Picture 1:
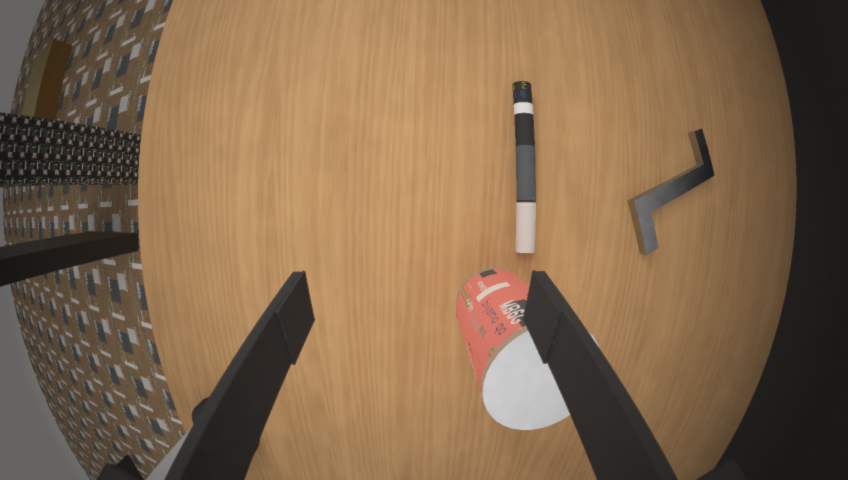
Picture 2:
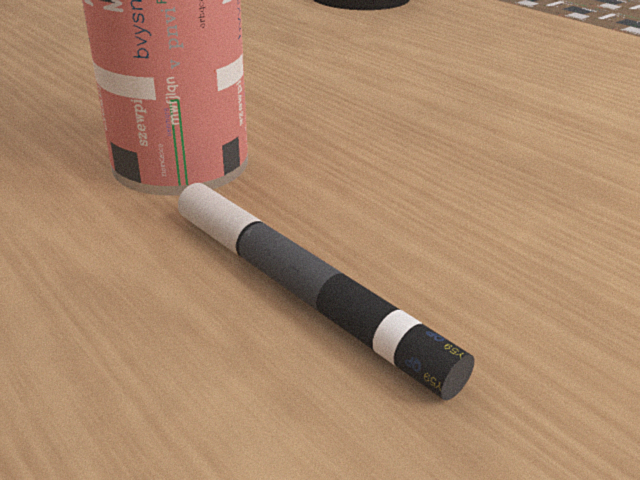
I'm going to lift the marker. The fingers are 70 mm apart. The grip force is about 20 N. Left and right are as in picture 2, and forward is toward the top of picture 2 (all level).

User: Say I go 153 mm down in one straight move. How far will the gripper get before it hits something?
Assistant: About 102 mm
